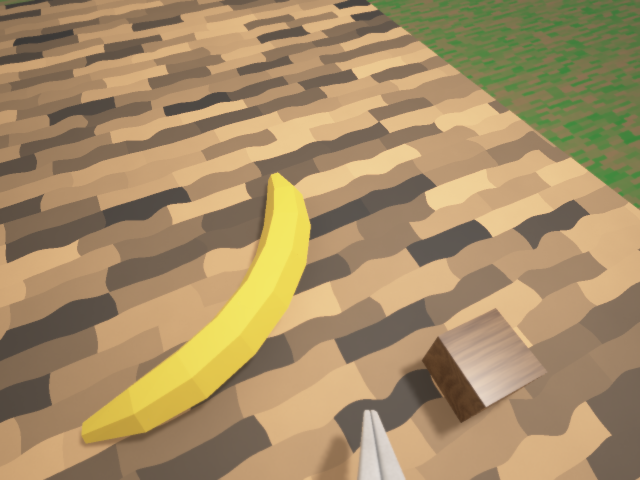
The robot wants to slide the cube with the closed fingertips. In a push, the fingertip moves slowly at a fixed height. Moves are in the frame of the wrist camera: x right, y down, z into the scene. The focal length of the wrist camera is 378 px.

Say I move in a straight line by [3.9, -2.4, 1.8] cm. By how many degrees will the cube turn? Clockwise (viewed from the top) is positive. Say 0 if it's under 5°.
17

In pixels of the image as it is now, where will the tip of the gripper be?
[450, 345]
